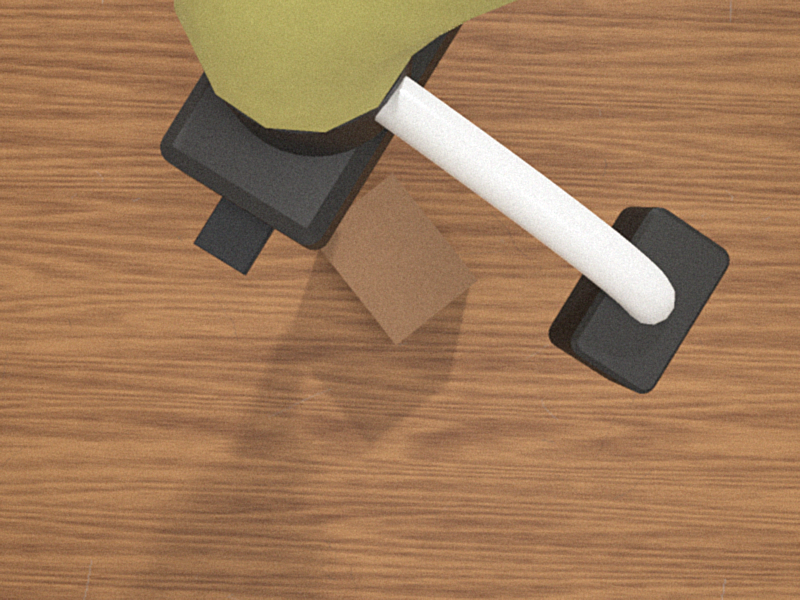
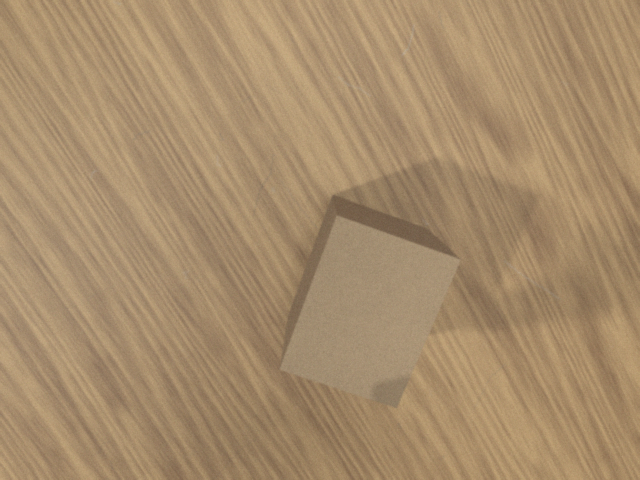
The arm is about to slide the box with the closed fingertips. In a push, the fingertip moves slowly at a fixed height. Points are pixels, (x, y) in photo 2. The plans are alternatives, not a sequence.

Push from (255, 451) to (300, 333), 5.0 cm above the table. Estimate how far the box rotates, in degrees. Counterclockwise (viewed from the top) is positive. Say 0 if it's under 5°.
-16

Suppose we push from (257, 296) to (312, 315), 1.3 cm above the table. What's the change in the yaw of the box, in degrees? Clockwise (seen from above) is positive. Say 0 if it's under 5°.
-29

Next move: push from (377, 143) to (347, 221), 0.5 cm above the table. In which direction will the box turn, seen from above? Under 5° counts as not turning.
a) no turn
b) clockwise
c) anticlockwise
c

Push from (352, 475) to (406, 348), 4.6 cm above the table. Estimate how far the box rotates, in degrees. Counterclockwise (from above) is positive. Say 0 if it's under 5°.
25

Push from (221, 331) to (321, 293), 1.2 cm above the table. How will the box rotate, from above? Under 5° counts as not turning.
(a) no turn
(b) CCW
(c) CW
b
